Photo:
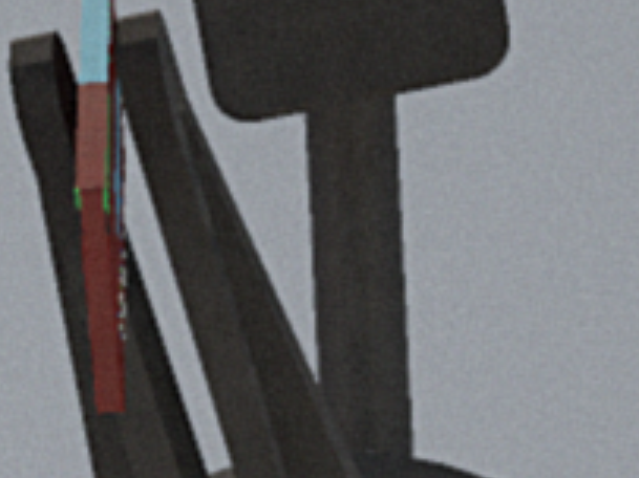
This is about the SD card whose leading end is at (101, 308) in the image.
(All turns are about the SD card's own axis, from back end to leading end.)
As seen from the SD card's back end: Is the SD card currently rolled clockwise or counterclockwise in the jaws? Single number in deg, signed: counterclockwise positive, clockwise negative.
10

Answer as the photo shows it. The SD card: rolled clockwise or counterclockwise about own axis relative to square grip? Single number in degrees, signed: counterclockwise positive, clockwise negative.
-10
